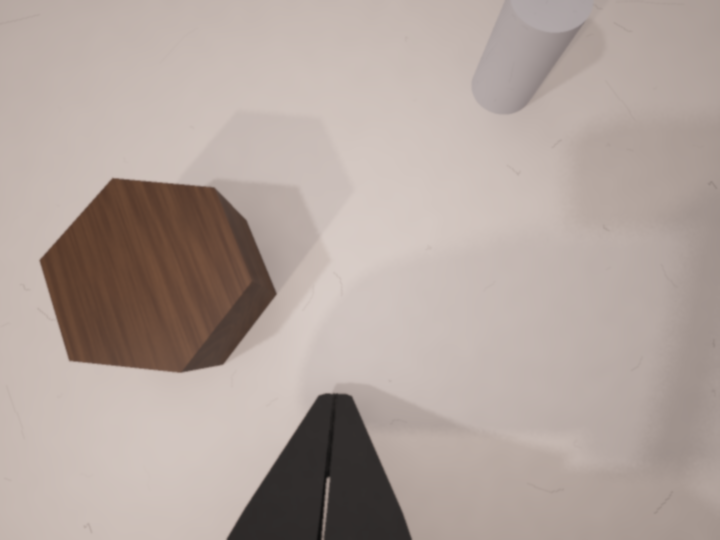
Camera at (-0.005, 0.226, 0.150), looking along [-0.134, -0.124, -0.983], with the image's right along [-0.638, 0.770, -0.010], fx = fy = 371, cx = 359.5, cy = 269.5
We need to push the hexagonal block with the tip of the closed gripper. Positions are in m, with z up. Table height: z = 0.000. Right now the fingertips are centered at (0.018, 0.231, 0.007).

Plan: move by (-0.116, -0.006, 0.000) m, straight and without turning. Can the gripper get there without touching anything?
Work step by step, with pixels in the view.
Path of the gripper's tip: (335, 396) to (506, 161)
Height above the table: 0.007 m to 0.007 m
Nothing is in the way.
Answer: Yes.

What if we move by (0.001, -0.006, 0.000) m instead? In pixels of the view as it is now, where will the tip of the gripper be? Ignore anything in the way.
(322, 387)

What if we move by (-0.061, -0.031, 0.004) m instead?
(376, 220)
